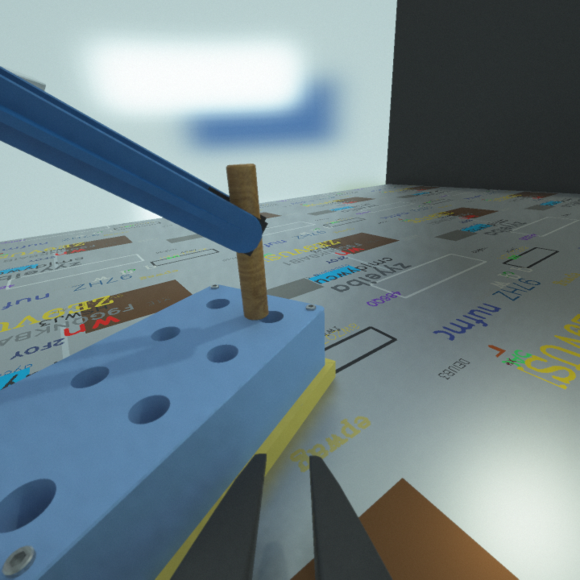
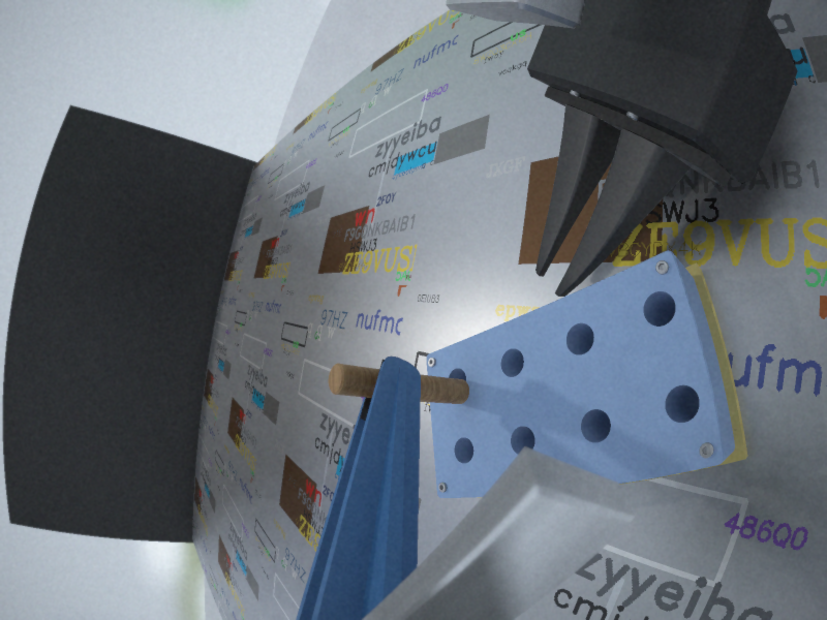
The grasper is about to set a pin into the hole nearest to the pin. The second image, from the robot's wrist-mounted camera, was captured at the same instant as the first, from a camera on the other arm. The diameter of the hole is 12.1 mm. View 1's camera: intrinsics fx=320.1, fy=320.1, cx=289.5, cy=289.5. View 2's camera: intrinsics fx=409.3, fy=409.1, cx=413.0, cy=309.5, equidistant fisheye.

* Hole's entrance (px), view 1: [270, 316]
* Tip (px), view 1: [256, 315]
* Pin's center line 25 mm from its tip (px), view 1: [251, 264]
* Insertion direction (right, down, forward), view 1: [0.05, 0.92, 0.39]
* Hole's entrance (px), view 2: [456, 380]
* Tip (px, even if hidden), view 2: [461, 391]
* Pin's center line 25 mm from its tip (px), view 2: [420, 388]
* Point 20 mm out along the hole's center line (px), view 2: [424, 377]
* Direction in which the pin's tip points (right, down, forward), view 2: [0.77, 0.19, 0.61]
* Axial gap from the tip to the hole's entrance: 0.001 m
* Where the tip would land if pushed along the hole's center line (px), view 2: [462, 391]
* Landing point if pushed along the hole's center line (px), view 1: [256, 316]

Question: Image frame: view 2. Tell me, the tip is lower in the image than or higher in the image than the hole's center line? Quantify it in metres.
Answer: 0.005 m lower

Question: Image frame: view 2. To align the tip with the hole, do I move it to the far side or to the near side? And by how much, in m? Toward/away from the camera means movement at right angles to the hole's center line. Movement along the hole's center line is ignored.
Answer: 0.005 m to the far side

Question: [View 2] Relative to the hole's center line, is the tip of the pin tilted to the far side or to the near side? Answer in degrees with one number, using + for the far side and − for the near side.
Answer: 0

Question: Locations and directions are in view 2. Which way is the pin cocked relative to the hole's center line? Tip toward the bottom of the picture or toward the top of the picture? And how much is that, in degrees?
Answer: 0°
